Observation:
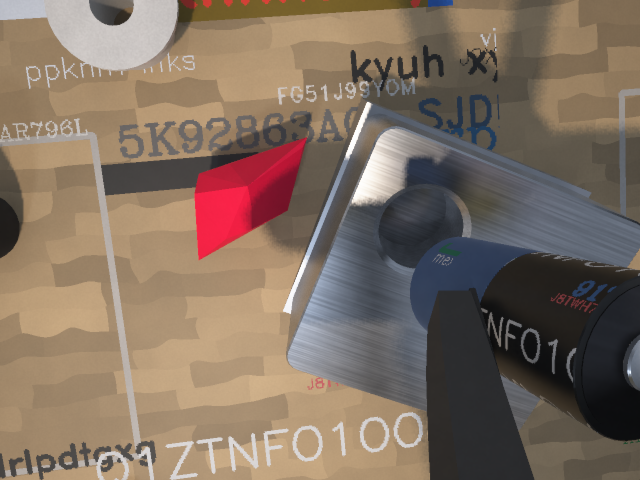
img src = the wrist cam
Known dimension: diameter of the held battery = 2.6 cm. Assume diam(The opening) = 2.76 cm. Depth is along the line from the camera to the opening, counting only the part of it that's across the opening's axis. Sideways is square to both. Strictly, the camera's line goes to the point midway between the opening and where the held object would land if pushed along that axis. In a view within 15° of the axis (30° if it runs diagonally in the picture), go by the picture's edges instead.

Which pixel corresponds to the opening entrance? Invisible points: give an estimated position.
(422, 231)
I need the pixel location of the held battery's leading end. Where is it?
(455, 288)
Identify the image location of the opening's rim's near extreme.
(400, 197)
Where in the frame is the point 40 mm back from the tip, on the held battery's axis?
(589, 338)
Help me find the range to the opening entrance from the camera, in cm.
15.5 cm
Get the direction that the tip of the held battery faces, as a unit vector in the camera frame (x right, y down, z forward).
[-0.29, -0.12, 0.95]
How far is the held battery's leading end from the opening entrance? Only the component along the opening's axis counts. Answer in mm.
36.9 mm
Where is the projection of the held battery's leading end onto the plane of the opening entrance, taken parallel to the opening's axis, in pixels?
(425, 238)
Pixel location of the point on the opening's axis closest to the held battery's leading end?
(452, 280)
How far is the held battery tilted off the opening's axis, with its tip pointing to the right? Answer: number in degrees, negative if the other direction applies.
-21
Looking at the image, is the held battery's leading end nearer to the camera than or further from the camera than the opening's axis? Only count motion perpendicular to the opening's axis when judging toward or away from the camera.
Further
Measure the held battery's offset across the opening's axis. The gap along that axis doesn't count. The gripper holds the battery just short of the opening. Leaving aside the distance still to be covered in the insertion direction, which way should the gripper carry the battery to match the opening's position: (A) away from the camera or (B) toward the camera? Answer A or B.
B
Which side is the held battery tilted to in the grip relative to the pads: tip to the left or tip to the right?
Left
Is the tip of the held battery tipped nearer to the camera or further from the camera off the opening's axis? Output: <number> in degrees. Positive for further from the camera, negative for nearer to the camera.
1
